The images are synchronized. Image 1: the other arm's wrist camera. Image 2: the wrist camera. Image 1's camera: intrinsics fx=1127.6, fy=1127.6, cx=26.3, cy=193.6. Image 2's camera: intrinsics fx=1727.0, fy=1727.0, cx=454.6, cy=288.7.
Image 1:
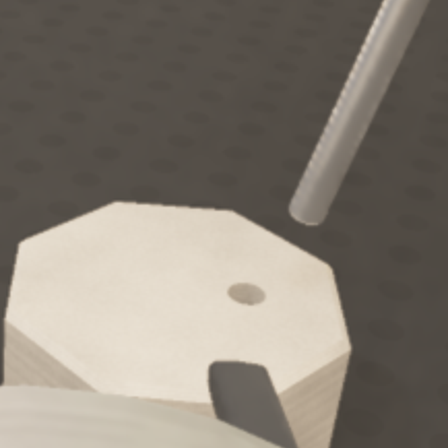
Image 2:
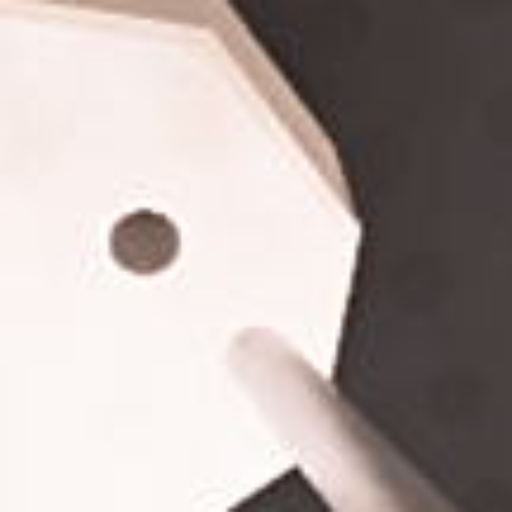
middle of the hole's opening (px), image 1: (246, 293)
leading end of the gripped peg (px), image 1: (304, 216)
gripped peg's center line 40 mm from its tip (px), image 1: (397, 20)
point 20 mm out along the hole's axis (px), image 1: (260, 209)
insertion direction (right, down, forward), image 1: [-0.03, 0.86, 0.51]
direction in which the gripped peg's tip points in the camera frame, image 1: [-0.27, 0.83, 0.48]
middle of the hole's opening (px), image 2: (144, 243)
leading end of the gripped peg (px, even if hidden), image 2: (256, 357)
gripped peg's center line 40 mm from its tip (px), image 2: (385, 502)
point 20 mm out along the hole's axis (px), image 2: (146, 321)
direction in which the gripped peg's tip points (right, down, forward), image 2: [-0.35, -0.24, 0.91]
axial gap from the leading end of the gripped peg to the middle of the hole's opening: 23.9 mm
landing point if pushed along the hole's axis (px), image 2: (241, 260)
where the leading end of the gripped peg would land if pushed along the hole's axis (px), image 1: (285, 319)
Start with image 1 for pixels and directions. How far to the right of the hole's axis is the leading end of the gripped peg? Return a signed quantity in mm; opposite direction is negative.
8.3
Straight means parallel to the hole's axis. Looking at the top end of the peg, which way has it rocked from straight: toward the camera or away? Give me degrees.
Away from the camera, 4°
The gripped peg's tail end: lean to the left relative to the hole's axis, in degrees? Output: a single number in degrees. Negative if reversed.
-13
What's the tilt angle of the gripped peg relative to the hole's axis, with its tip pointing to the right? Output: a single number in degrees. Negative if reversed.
-13
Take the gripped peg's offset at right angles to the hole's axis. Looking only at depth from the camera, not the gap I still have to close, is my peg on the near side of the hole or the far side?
It's on the near side.
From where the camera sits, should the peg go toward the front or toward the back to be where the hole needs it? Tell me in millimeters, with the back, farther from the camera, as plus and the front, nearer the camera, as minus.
+6.4 mm
